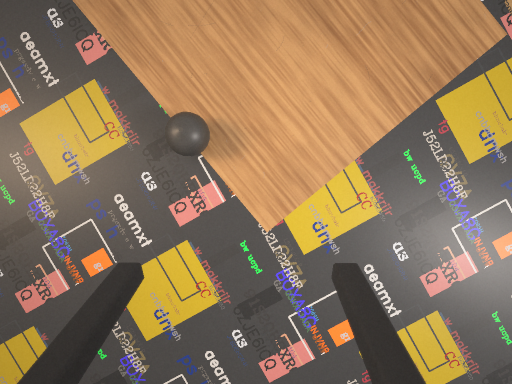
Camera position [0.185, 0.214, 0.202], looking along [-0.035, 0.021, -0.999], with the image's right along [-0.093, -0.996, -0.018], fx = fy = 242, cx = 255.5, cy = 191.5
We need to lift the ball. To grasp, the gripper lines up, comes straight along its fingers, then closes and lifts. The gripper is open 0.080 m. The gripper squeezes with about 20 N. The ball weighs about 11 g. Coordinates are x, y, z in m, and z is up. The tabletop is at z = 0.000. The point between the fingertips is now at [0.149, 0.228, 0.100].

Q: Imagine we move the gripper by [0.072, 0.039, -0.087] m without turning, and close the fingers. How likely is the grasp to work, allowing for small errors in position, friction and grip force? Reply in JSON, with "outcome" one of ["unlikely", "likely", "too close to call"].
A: {"outcome": "likely"}
